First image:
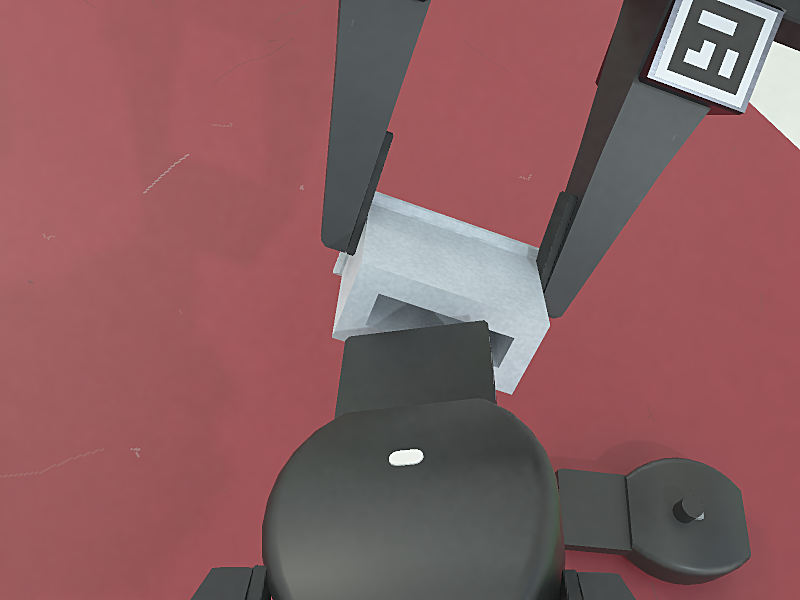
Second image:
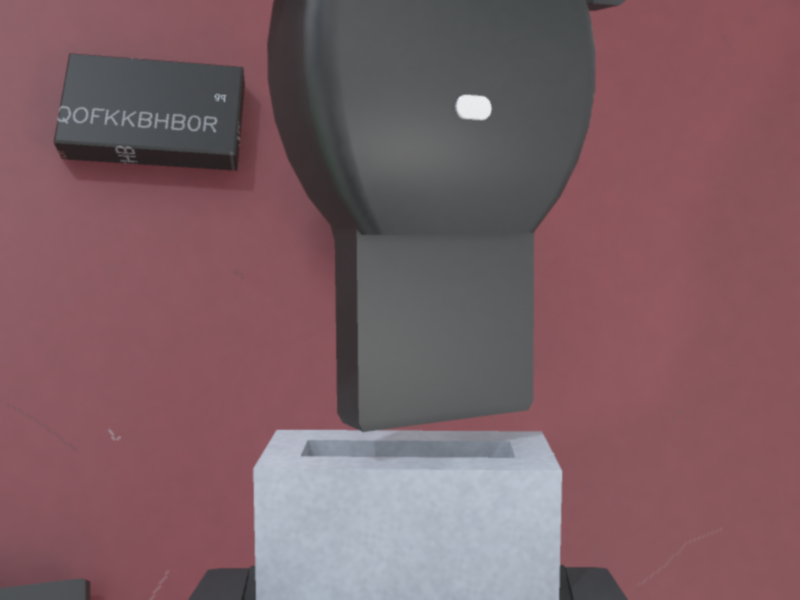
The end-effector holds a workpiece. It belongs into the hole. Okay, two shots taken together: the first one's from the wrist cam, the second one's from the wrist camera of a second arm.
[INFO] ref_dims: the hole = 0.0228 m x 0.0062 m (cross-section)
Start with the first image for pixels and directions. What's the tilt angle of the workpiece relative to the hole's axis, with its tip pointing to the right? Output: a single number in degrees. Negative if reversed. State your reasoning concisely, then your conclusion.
Tip at (418, 341)
30 mm back along its center line: (415, 484)
If it were straight, that would be at (416, 477)
The difference has a component of 1.3 px to the left
At about 8.01 px/mm, that's 1.3 / 8.01 = 0.2 mm
Its tail end leans asin(0.2 / 30) = 0° that way
Answer: 0
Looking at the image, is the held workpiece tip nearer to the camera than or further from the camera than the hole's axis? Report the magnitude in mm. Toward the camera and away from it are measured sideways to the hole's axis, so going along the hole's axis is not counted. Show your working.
The first image: tip at (418, 341), hole at (440, 331)
The second image: tip at (438, 416), hole at (408, 448)
Let g be the gap along the axis, d the offset away from the first image's camera, and s the offset to the right in the first image
s ≈ -3.3 mm
In the first image it looks 1.5 mm out along the axis: 0.56 g + 0.83 d + 0.02 s = 1.5
In the second image it looks 3.5 mm out along the axis: 0.96 g + 0.27 d - 0.1 s = 3.5
Solving: g = 3.4 mm, d = -0.4 mm
Answer: 0.4 mm nearer
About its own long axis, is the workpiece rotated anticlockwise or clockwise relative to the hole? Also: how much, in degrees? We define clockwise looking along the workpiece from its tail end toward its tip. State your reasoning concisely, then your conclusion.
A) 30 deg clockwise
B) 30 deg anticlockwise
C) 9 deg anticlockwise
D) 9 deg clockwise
Across its tip, its midline runs from (352, 349) to (486, 333)
Matched to the hole, that would run from (354, 321) to (480, 361)
So it's rolled about 30° anticlockwise
Answer: B
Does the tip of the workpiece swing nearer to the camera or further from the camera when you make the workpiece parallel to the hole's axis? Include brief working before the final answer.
Tip at (418, 341)
30 mm back along its center line: (415, 484)
If it were straight, that would be at (416, 477)
The difference has a component of 6.6 px further from the camera
At about 5.95 px/mm, that's 6.6 / 5.95 = 1.1 mm
Its tail end leans asin(1.1 / 30) = 2° that way, so its tip points nearer to the camera
Answer: further
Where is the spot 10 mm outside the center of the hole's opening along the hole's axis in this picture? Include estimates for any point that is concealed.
(441, 369)
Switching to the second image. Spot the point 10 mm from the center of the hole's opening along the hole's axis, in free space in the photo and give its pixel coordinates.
(408, 358)
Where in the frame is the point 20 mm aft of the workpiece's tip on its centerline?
(437, 233)
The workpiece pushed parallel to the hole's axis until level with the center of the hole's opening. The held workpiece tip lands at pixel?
(438, 446)
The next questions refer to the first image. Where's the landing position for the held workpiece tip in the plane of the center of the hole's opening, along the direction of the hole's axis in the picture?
(418, 329)
